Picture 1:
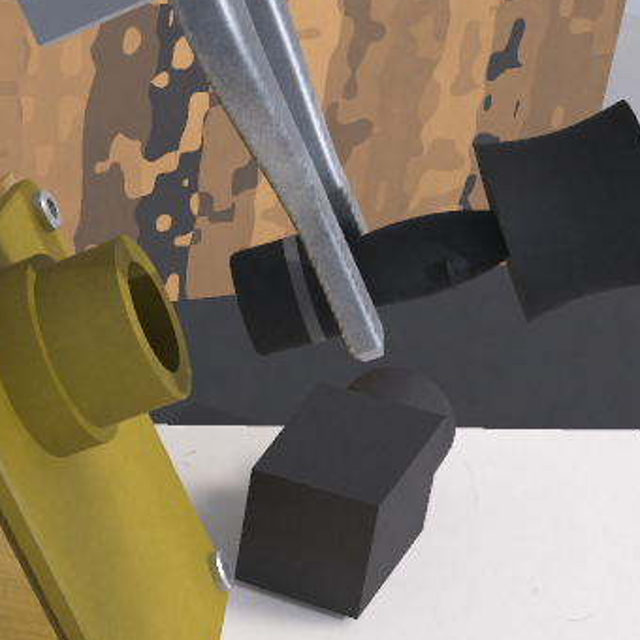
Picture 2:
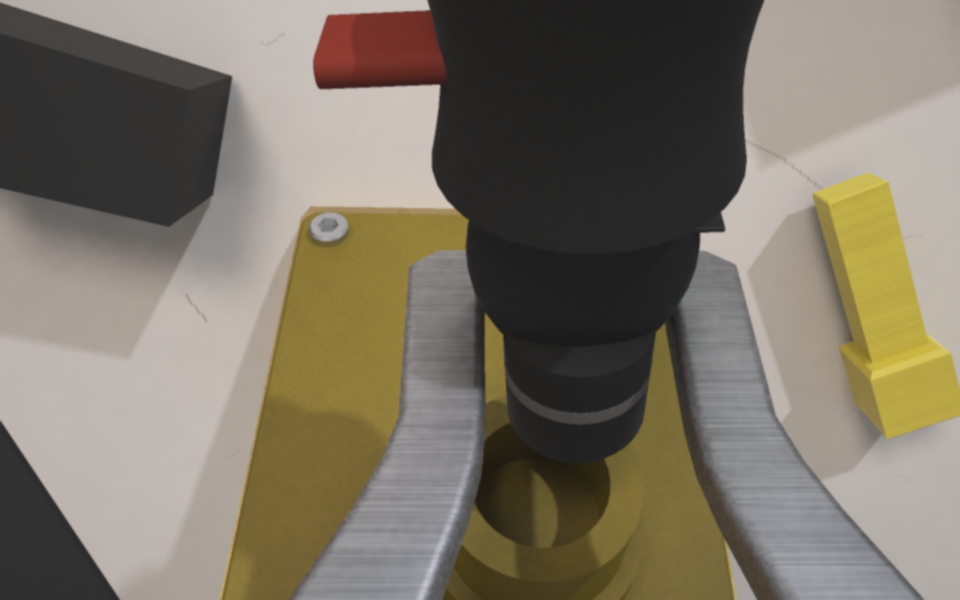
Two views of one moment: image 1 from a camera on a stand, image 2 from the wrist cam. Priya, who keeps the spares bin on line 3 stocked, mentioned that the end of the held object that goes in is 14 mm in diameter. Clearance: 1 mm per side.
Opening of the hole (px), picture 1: [154, 316]
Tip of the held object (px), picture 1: [245, 305]
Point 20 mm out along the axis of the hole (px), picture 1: [295, 262]
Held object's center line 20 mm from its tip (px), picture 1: [399, 262]
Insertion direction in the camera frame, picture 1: [-0.86, 0.35, 0.38]
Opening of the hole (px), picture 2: [540, 479]
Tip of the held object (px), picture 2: [575, 408]
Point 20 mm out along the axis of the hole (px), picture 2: [553, 386]
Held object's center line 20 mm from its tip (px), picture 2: [580, 268]
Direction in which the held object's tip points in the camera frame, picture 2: [0.06, 0.69, 0.72]
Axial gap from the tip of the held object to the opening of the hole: 12.4 mm
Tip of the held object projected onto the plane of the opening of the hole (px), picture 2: [564, 462]
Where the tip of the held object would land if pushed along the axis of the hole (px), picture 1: [157, 338]

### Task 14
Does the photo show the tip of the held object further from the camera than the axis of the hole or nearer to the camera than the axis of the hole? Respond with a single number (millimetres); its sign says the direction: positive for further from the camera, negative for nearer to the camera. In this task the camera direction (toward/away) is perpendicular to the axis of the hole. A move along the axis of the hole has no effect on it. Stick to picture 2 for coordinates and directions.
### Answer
2.7

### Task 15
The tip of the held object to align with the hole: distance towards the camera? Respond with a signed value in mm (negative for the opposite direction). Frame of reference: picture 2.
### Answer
2.7

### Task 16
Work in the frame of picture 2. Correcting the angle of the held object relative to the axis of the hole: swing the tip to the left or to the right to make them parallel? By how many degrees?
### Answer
Left, 5°

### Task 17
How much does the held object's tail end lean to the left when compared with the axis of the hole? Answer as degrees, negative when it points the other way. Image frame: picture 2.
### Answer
5

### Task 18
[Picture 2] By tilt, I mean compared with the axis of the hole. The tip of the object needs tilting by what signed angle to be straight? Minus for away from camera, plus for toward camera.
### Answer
-5°
